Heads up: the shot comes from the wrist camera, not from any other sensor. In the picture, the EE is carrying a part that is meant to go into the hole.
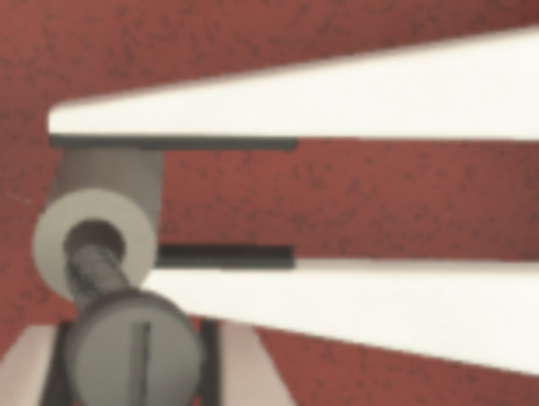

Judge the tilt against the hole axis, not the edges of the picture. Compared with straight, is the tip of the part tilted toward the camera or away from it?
The tip is tilted 11° away from the camera.
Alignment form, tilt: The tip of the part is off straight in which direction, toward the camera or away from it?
The tip is off straight by 11° away from the camera.
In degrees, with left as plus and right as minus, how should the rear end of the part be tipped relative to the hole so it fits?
+7°
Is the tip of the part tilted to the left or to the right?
The tip is tilted to the left.
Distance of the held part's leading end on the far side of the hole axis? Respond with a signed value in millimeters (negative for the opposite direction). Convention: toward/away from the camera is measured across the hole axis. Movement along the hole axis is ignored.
2.2
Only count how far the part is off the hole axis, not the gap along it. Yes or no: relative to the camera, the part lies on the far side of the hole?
Yes
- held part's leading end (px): (91, 270)
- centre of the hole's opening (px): (94, 248)
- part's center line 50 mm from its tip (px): (131, 354)
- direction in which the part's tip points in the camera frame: [-0.17, -0.08, 0.98]
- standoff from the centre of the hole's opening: 3.3 mm
